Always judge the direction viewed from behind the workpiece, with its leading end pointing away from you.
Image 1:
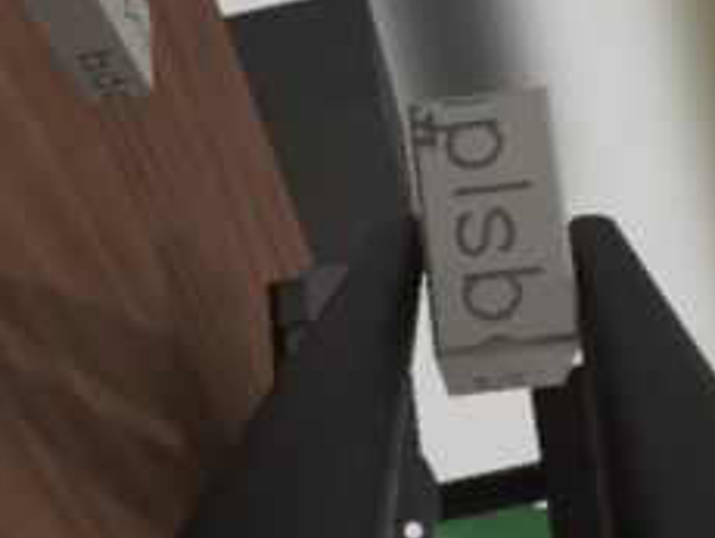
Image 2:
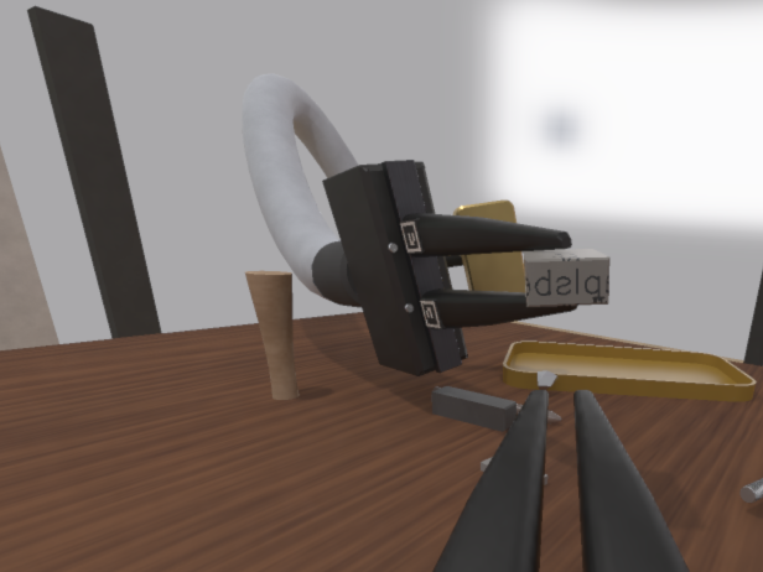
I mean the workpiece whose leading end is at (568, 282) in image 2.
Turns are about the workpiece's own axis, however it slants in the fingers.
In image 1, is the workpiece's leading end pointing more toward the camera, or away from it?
away
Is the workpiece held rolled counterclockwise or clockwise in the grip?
counterclockwise
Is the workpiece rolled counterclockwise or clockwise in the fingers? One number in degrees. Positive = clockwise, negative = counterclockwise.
-6.9
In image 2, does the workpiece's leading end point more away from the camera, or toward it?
toward
